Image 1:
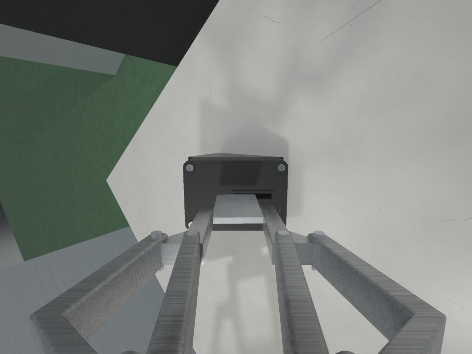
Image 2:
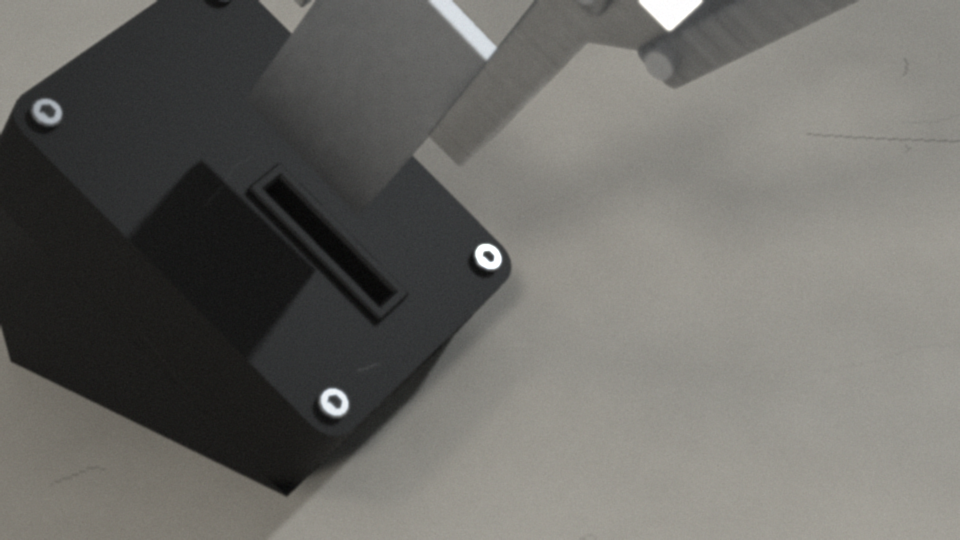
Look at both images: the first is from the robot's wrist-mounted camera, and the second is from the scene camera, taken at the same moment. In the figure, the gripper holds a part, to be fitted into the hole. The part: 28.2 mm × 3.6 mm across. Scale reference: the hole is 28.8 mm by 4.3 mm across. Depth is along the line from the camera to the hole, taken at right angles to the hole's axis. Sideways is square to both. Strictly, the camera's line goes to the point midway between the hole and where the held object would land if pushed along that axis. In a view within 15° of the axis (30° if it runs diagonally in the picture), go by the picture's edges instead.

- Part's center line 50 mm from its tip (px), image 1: [238, 219]
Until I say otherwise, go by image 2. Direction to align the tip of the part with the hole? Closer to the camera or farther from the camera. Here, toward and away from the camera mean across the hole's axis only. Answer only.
Closer
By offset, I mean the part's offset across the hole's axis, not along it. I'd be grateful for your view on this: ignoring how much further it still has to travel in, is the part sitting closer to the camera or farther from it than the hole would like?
farther
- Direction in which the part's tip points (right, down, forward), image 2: [-0.44, 0.43, 0.79]
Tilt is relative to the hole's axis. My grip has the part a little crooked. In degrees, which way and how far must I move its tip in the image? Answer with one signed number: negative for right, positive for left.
-2°
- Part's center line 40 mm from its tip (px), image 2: [400, 33]
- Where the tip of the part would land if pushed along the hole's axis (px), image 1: [236, 193]
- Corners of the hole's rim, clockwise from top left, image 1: [234, 193], [271, 193], [271, 199], [234, 199]
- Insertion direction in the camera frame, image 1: [0.00, -0.18, 0.98]
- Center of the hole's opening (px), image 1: [252, 196]
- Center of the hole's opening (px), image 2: [330, 240]
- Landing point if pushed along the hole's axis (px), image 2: [287, 180]
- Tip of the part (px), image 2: [306, 152]
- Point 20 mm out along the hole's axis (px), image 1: [254, 203]
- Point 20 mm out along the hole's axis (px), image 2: [372, 186]
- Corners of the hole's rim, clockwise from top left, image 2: [265, 188], [281, 176], [394, 290], [379, 304]
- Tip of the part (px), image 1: [236, 196]
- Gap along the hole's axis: 10.1 mm
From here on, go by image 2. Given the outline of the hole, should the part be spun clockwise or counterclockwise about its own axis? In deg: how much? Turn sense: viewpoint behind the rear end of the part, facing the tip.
0°
